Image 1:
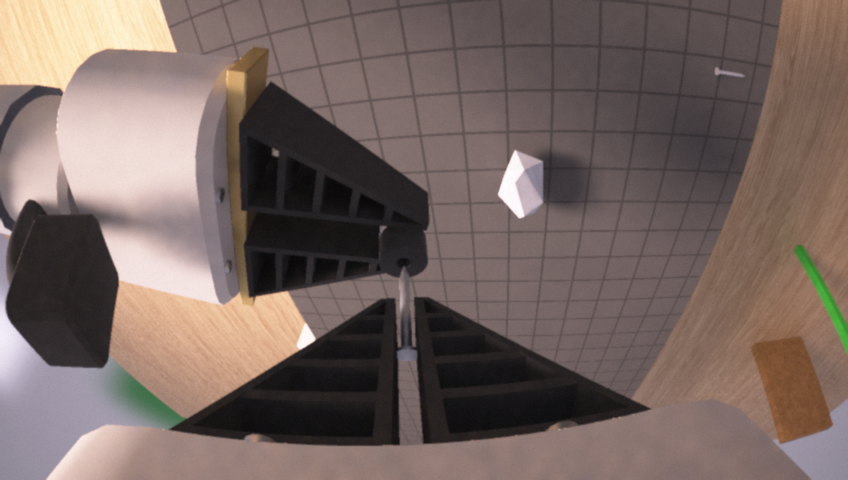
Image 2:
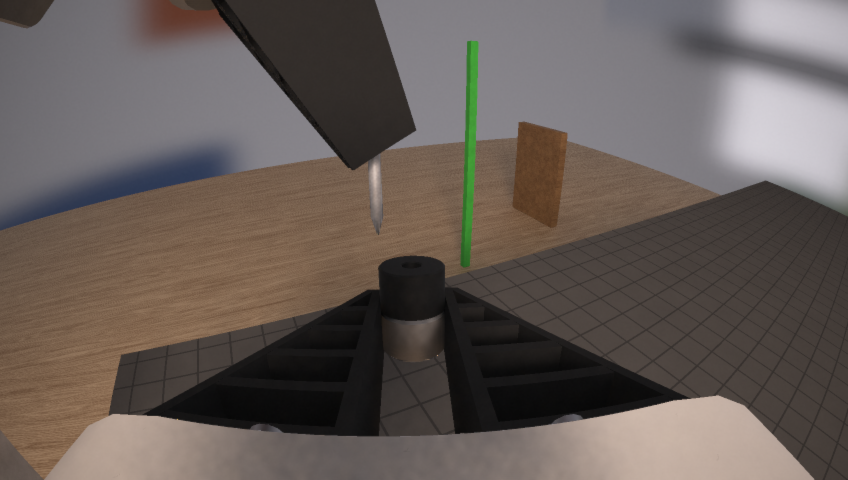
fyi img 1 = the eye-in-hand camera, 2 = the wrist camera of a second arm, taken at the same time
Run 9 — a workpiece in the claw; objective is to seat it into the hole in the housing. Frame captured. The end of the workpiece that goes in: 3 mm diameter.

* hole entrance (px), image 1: (403, 263)
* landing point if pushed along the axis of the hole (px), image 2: (379, 268)
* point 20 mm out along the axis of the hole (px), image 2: (409, 185)
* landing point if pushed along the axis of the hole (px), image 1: (403, 246)
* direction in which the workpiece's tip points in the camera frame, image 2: [0.03, 0.97, 0.26]
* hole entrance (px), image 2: (411, 264)
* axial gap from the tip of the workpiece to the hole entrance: 8.5 mm
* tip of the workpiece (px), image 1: (404, 266)
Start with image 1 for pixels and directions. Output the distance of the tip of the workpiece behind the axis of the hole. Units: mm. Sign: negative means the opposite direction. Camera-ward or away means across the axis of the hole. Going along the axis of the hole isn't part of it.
-8.1
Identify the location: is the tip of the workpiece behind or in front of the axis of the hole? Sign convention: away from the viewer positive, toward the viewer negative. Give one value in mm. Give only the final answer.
-8.1
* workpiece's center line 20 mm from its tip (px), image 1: (405, 320)
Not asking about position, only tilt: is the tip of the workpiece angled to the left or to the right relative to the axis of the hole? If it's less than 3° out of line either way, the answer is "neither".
neither
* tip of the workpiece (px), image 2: (378, 234)
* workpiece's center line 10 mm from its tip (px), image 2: (375, 193)
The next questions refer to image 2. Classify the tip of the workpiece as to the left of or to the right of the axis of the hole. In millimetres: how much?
7.9 mm left
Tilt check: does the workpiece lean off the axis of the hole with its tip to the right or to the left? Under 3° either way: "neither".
neither
